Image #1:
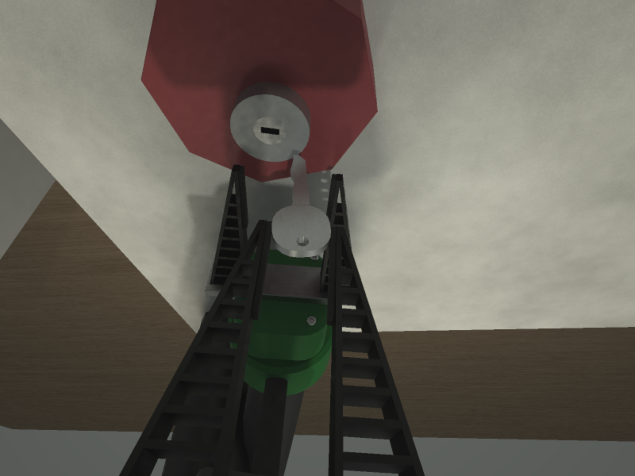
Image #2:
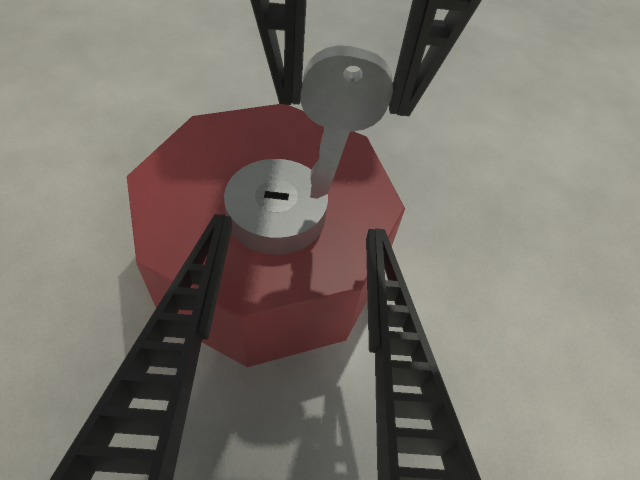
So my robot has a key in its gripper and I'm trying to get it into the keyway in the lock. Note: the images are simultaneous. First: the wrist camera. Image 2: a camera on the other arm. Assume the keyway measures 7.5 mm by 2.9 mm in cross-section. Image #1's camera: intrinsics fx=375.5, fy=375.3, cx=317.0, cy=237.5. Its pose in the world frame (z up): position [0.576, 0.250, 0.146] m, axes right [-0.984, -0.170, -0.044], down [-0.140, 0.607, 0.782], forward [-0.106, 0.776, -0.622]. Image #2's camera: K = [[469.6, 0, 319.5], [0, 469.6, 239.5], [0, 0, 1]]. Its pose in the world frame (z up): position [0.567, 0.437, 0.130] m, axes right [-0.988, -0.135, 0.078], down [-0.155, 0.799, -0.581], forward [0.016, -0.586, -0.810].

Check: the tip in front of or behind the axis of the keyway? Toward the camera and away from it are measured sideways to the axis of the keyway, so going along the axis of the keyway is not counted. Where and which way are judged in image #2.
in front
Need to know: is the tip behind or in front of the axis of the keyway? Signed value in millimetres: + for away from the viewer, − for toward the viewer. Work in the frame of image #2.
-5.9
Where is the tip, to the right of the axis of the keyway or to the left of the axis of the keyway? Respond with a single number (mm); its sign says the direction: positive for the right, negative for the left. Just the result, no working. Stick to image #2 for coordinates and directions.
11.0
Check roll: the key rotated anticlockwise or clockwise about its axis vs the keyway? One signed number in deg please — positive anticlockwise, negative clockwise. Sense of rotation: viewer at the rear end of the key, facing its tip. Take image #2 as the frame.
2
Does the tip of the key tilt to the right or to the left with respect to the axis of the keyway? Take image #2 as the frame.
left
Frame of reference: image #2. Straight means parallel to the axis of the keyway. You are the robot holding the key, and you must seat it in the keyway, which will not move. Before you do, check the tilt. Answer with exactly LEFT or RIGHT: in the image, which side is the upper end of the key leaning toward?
RIGHT
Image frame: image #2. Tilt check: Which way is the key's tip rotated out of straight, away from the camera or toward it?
The tip is rotated 2° away from the camera.
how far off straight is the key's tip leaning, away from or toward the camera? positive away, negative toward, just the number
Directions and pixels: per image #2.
+2°
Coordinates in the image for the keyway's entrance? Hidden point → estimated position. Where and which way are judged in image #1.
[269, 130]
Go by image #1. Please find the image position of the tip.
[295, 157]
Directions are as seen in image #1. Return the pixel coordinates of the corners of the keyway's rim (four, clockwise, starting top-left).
[260, 126], [279, 129], [279, 135], [260, 132]
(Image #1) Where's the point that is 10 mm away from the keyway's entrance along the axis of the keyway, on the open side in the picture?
[266, 146]
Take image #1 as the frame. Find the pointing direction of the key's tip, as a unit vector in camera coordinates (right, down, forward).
[-0.08, -0.80, 0.59]
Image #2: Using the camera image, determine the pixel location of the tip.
[313, 194]
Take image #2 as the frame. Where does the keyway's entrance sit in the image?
[276, 195]
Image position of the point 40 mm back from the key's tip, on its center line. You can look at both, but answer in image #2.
[349, 79]
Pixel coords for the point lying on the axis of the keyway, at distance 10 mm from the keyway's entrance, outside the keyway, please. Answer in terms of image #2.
[276, 172]
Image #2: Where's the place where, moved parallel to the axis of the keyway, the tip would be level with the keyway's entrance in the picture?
[312, 212]
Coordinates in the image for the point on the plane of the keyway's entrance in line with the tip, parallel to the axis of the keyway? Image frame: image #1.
[297, 144]
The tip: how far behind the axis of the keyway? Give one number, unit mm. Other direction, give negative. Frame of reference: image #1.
4.1
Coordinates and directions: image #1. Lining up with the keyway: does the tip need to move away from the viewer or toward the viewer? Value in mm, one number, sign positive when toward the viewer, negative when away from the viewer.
4.1
